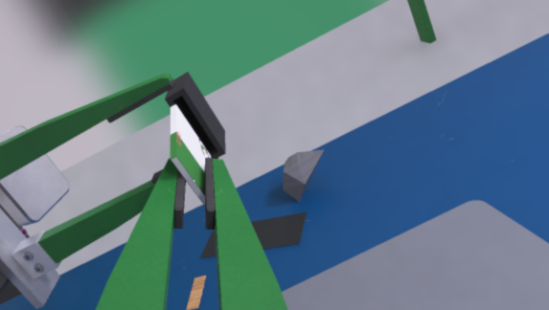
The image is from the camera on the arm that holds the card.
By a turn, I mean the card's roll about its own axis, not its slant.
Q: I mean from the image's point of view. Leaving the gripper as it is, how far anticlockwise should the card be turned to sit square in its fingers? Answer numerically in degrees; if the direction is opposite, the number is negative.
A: -30.8
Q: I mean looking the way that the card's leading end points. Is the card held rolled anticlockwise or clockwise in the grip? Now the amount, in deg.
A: anticlockwise, 30.8 degrees
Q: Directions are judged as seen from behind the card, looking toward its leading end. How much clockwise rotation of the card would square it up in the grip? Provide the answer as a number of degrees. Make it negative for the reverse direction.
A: 30.8
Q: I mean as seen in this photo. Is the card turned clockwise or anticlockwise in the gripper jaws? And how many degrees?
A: anticlockwise, 30.8 degrees
